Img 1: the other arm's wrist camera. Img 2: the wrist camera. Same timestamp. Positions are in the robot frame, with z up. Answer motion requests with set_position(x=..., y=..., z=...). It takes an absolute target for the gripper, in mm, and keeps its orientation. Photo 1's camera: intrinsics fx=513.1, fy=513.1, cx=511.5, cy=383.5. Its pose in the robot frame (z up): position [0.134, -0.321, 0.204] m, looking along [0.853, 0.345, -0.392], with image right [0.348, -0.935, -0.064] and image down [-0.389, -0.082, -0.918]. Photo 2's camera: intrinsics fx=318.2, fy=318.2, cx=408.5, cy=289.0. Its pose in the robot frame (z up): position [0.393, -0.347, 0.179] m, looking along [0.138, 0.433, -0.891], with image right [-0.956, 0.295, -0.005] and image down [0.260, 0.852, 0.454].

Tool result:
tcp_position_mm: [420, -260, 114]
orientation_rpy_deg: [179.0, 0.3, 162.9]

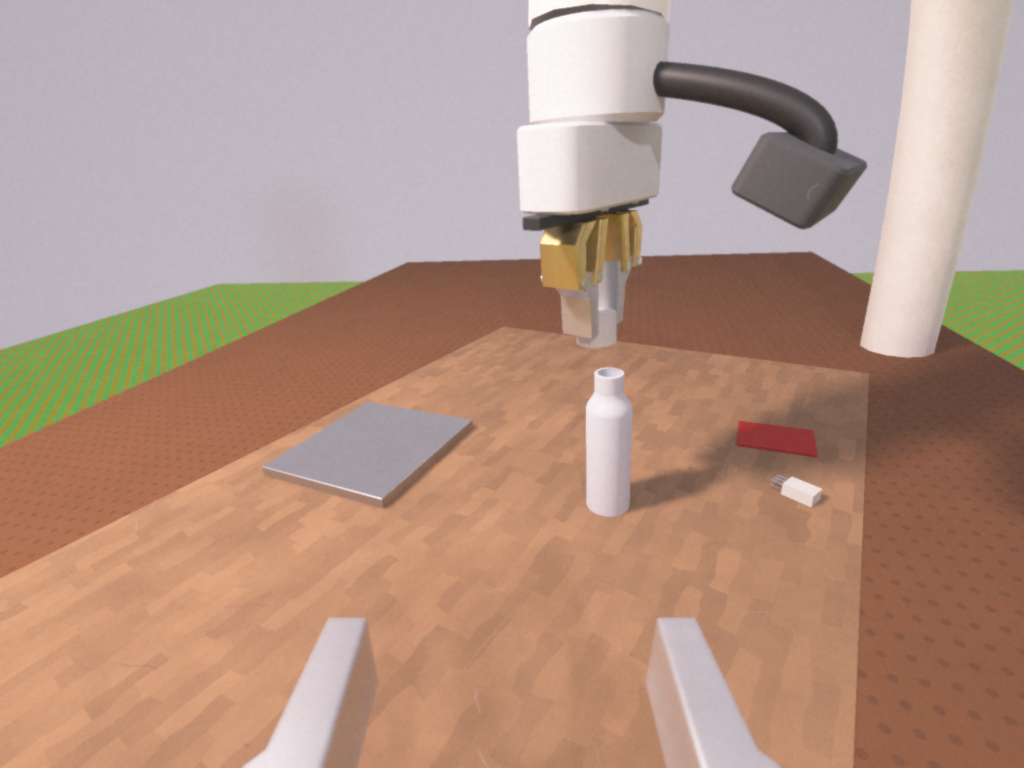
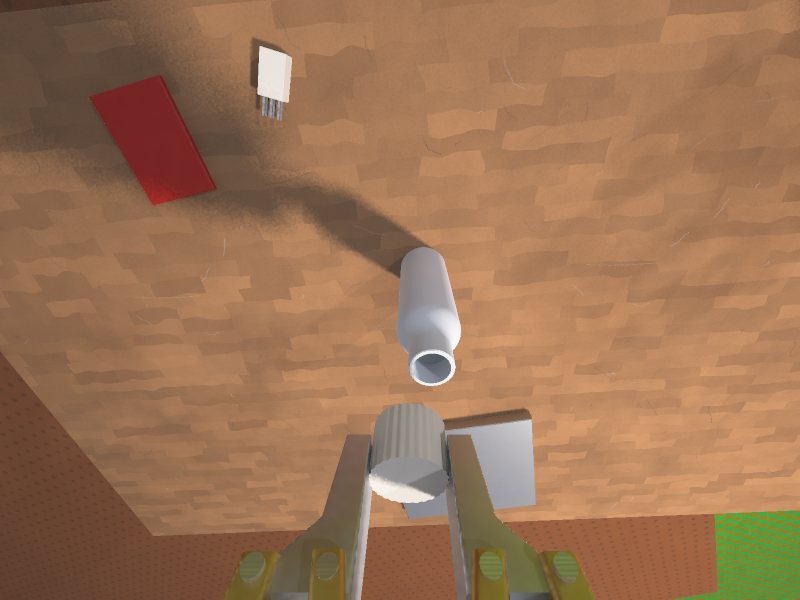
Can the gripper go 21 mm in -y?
set_position(x=420, y=-281, z=114)

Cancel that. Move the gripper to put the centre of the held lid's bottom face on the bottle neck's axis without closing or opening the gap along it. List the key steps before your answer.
Now at [420, -260, 114]
Move by [-11, -10, 0]
x: 420 - 11 = 409
y: -260 - 10 = -270
z: 114 + 0 = 114
So: set_position(x=409, y=-270, z=114)
